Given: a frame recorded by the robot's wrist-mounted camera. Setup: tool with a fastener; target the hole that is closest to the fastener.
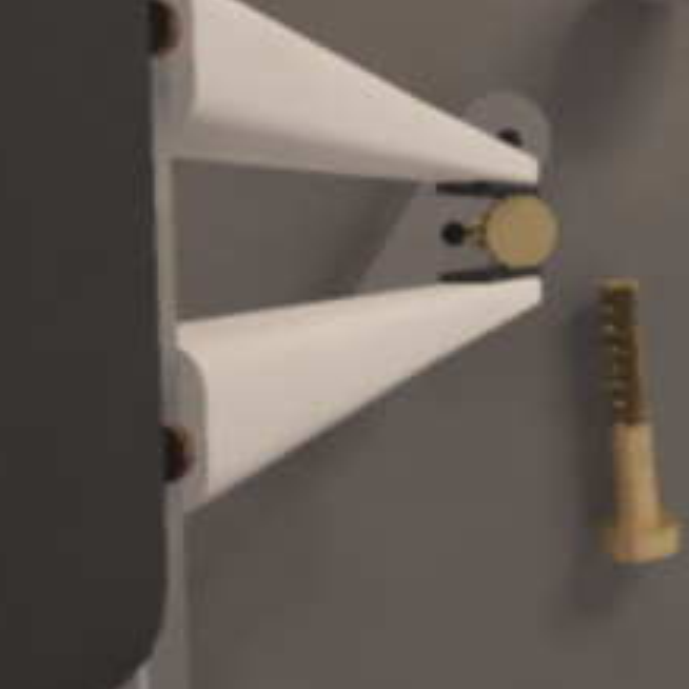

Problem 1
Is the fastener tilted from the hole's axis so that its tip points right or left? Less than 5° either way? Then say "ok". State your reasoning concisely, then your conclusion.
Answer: Tip at (477,233)
30 mm back along its center line: (519,231)
If it were straight, that would be at (519,232)
The difference has a component of 0.0 px left
At about 4.91 px/mm, that's 0.0 / 4.91 = 0.0 mm
Its back end leans asin(0.0 / 30) = 0° that way
Answer: ok
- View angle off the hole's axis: 14°
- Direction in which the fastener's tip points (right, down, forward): [-0.33, 0.00, 0.94]
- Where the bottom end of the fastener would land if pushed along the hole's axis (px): (453,234)
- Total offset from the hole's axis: 0.0 mm
